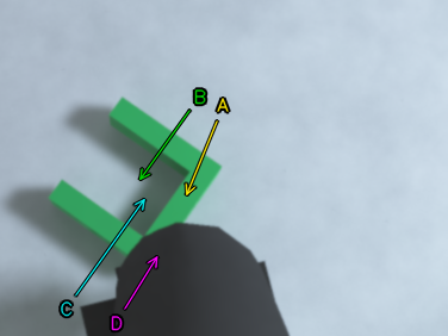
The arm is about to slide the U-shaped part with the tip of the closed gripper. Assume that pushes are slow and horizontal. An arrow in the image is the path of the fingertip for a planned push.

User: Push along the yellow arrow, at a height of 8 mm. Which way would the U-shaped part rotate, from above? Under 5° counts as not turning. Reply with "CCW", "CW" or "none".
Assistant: CW

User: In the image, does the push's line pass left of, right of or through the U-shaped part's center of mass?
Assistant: Right of it

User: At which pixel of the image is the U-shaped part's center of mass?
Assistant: (145, 192)

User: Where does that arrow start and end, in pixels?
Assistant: From (217, 121) to (186, 194)
